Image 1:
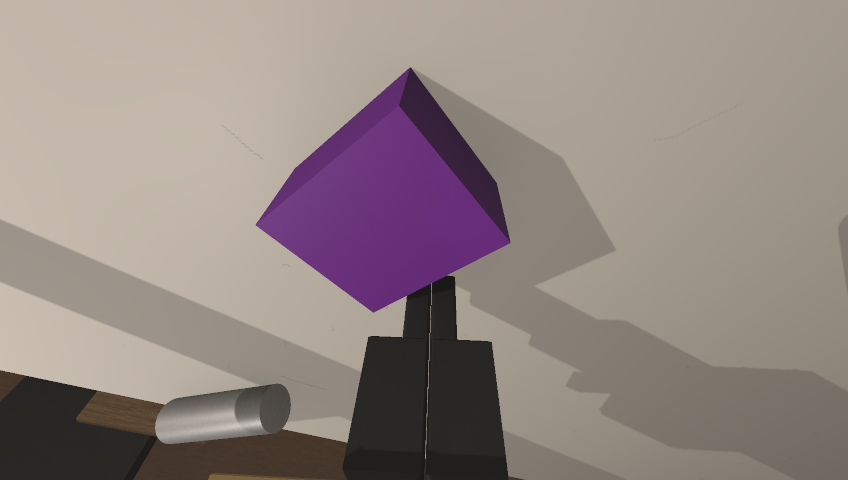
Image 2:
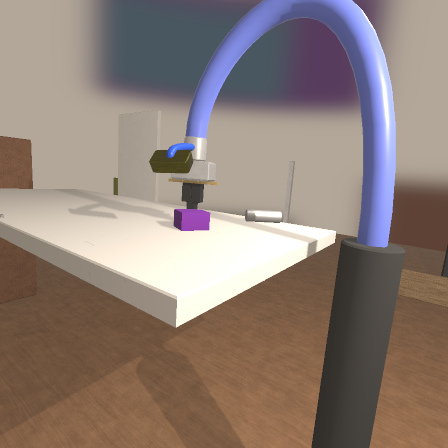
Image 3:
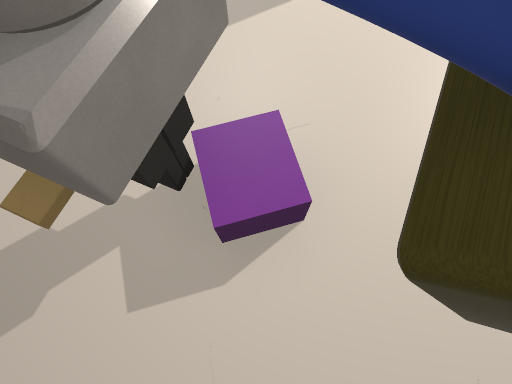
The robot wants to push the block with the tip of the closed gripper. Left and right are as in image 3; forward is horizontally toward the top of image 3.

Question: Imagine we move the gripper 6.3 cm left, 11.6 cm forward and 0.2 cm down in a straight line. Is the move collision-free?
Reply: Yes
